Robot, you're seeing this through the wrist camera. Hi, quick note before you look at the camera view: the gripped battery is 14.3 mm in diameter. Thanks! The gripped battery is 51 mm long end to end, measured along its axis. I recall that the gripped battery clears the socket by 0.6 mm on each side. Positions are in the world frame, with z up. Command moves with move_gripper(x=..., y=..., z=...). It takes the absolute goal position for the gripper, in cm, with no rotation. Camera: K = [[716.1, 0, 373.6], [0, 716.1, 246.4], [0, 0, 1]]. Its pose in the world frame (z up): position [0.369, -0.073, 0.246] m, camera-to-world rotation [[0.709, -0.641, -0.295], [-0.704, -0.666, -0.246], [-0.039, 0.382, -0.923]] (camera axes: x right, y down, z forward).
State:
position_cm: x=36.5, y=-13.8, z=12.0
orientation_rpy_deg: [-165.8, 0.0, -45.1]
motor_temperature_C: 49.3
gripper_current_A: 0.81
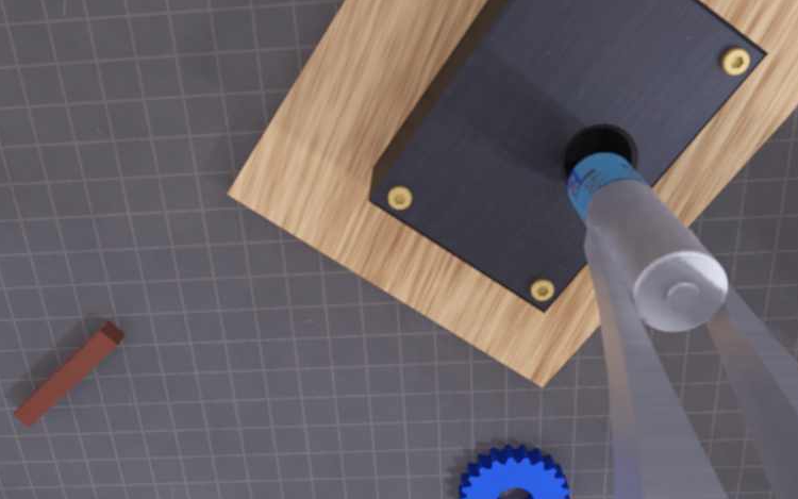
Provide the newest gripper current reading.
0.81 A
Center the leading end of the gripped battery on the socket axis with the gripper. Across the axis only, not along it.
move_gripper(x=36.8, y=-13.7, z=12.0)
